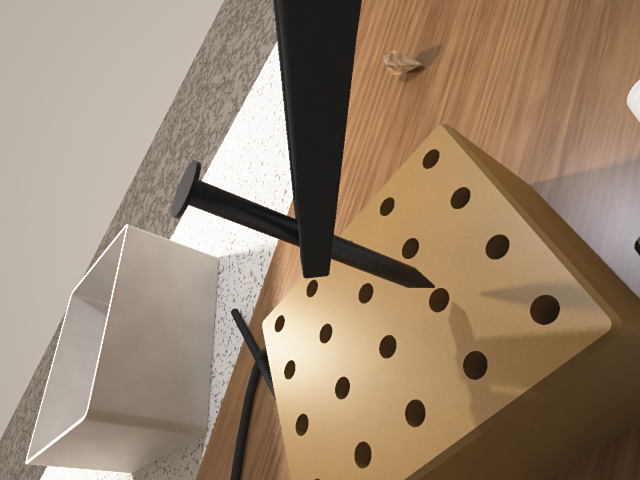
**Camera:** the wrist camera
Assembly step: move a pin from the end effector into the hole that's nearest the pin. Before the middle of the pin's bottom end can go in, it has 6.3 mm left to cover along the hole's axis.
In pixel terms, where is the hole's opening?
[438, 300]

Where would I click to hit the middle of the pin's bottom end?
[433, 286]

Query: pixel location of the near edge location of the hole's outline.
[448, 304]

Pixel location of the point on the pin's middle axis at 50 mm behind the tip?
[278, 225]

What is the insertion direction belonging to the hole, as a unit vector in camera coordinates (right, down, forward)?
[0.77, 0.34, 0.54]

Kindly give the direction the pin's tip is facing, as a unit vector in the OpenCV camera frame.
[0.83, 0.33, 0.46]

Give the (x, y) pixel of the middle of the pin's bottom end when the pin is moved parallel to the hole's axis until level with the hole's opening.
[448, 293]

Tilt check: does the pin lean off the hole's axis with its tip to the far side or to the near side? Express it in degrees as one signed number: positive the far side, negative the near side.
-5.7

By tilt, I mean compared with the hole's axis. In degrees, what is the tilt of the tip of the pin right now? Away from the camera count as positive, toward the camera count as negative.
-5.7°

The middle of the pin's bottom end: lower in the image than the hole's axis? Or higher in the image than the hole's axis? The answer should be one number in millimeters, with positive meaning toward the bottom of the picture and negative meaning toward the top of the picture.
-3

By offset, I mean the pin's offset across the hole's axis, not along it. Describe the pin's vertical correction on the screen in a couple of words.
Move it down

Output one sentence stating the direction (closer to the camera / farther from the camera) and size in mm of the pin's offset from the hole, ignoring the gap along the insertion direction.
The pin is 2 mm closer to the camera.

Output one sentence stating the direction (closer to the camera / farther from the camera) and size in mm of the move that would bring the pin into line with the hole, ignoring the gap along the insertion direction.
Move it 2 mm farther from the camera.

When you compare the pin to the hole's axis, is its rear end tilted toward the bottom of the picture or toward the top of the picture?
down

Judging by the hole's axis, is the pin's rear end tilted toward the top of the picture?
no
